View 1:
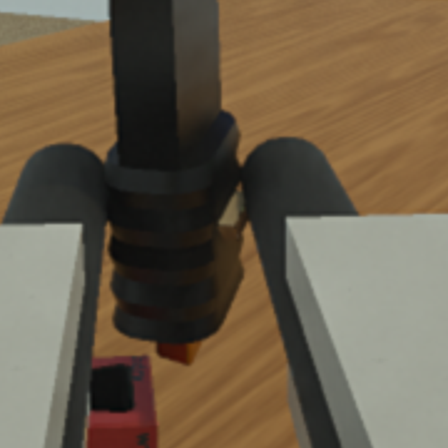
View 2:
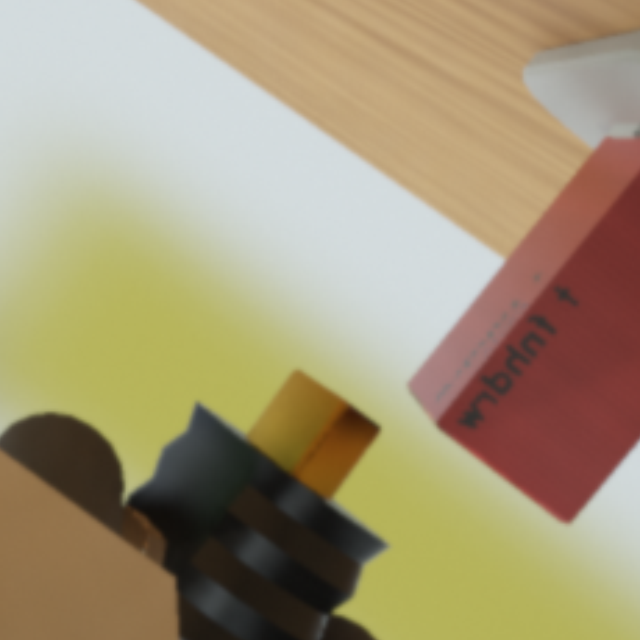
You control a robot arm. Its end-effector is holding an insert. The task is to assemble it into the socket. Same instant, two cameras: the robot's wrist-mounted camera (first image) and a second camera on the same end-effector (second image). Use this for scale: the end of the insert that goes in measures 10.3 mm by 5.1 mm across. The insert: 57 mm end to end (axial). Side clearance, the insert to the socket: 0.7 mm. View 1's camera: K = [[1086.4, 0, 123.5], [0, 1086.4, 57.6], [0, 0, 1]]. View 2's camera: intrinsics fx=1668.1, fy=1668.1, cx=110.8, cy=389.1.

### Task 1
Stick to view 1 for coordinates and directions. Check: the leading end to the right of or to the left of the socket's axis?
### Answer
Right
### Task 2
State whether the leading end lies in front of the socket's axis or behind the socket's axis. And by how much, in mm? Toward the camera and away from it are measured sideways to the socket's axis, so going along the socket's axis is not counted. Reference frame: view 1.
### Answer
5 mm behind
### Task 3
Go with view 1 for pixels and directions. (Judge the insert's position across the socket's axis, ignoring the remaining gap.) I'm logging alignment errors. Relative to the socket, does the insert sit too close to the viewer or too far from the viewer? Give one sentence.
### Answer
It sits too far from the viewer.
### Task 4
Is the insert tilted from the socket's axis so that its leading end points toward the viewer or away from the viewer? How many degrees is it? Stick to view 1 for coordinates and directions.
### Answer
6° away
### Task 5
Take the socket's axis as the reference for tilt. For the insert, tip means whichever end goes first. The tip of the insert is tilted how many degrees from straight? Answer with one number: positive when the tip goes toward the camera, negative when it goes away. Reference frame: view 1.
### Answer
-6°
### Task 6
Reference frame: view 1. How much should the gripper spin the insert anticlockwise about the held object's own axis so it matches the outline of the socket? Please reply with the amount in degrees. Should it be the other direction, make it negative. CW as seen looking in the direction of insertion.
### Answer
20
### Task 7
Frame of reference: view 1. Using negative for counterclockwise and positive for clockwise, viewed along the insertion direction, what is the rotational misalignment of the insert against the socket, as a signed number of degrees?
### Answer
+20°
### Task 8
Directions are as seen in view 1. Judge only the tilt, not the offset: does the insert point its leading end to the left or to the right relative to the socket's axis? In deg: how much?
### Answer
1° right
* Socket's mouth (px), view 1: [104, 388]
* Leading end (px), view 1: [182, 342]
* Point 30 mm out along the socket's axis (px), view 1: [94, 154]
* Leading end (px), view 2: [341, 398]
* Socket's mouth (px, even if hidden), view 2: [480, 453]
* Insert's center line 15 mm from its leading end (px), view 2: [229, 552]
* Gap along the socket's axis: 3 mm
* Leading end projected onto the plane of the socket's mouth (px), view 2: [369, 364]
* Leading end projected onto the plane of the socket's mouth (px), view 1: [183, 367]
